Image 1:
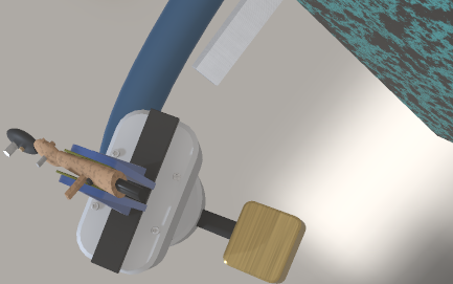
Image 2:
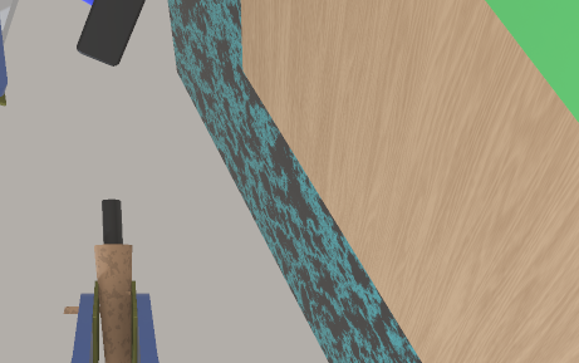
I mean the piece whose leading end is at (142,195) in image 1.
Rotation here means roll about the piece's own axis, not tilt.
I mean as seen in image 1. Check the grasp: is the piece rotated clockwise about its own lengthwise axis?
Yes

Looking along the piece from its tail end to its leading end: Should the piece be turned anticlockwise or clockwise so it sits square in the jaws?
Clockwise

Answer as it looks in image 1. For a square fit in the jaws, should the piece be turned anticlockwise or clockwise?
Anticlockwise

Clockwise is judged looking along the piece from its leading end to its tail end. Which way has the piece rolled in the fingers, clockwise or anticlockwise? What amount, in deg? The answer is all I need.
Clockwise, 28°
